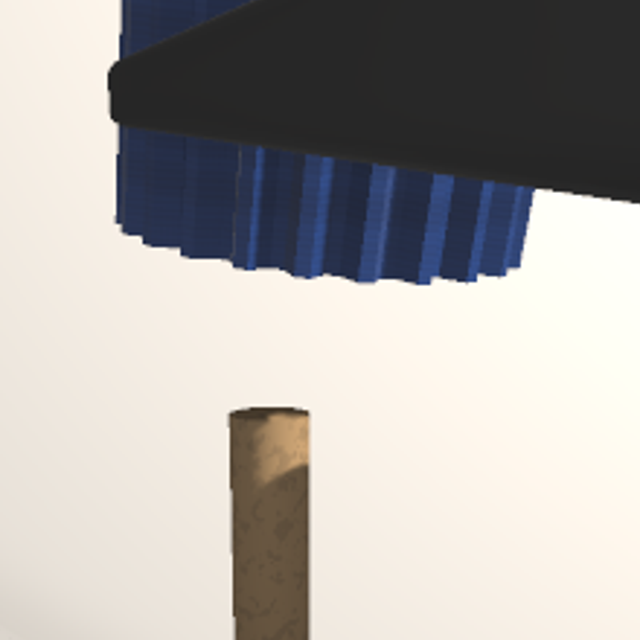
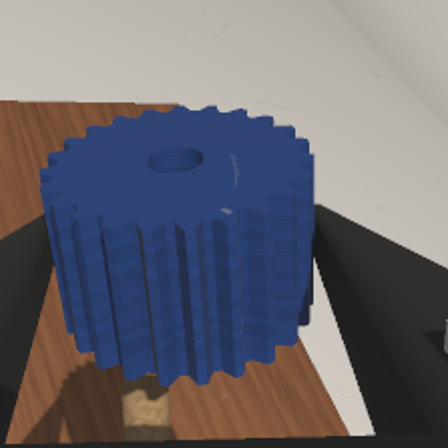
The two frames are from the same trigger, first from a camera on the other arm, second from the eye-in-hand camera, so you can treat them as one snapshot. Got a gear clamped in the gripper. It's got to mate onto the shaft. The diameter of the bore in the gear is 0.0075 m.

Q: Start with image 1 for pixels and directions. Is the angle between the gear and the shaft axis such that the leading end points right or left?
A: Left
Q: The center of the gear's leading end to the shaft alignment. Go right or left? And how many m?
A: 0.0043 m left
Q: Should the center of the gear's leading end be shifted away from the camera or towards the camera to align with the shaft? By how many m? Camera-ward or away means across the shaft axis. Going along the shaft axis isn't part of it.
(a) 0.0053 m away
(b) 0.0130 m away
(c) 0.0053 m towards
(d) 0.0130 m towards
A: c
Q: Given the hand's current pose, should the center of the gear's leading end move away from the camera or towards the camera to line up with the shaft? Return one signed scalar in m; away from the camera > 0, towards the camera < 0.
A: -0.0053
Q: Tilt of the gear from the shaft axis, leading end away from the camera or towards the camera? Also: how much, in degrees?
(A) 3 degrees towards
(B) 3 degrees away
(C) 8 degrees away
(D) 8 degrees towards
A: C
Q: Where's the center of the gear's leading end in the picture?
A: (318, 237)
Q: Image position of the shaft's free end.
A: (269, 413)
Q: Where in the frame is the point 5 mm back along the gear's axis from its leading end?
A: (324, 176)
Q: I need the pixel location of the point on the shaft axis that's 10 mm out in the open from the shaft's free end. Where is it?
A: (268, 294)
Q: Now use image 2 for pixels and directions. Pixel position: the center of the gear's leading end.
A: (187, 301)
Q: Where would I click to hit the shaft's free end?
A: (144, 387)
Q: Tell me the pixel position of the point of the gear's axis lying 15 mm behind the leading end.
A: (179, 211)
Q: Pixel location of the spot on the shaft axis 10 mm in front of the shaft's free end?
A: (141, 328)
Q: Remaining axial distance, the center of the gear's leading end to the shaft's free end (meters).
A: 0.0143 m
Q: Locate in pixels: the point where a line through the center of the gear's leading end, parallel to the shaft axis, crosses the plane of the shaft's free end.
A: (190, 387)
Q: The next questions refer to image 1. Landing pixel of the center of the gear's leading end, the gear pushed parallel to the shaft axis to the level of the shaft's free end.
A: (317, 403)
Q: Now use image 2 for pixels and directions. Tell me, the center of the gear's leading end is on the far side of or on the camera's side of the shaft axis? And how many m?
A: 0.0005 m to the camera's side
